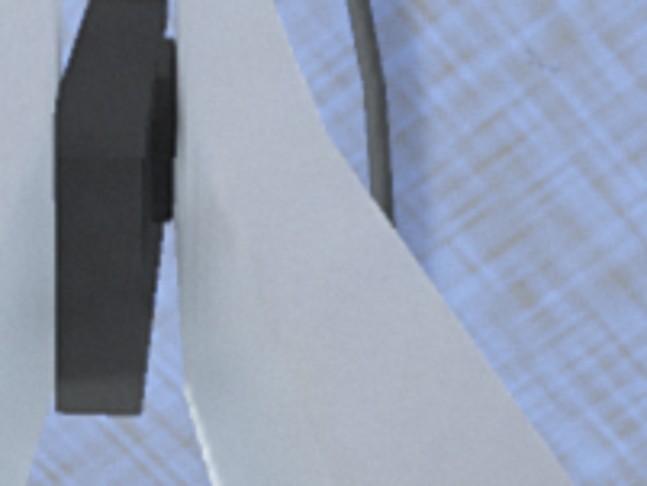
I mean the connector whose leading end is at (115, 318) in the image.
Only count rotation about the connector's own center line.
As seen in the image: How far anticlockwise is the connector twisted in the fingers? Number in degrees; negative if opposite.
-4.4
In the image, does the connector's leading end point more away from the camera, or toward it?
Away
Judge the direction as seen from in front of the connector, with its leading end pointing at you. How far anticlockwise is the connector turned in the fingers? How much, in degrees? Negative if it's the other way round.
4.4
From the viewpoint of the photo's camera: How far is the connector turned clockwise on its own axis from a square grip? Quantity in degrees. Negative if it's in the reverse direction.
4.4
